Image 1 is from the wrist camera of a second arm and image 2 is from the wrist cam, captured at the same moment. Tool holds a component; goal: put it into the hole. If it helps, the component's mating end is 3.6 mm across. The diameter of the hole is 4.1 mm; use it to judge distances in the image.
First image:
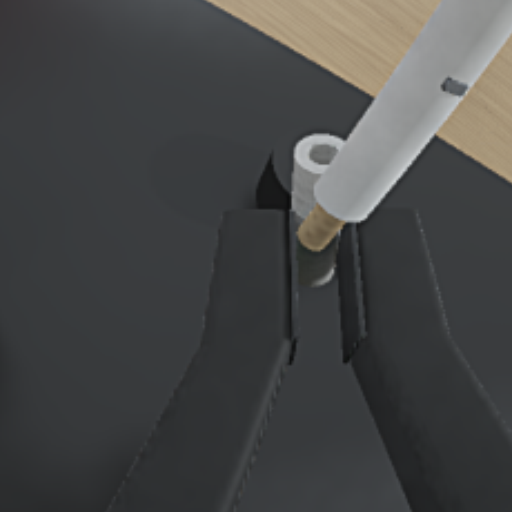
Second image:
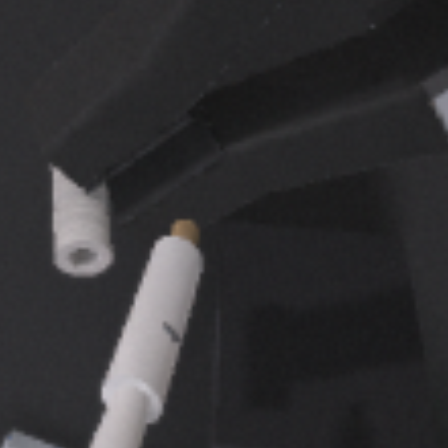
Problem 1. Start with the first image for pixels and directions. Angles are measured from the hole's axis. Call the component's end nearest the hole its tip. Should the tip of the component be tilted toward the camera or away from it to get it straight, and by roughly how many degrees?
Away from the camera, 6°
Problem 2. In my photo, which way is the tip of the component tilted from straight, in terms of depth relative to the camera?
Toward the camera
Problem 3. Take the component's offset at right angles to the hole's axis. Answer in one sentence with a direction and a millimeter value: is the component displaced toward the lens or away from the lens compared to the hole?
It is displaced 15 mm toward the lens.
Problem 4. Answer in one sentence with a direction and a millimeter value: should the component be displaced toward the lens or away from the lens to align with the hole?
It should be displaced 15 mm away from the lens.
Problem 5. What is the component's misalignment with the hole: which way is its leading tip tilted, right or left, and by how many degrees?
Left, 24 degrees
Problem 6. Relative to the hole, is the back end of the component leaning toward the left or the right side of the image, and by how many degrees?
Toward the right side, 24 degrees
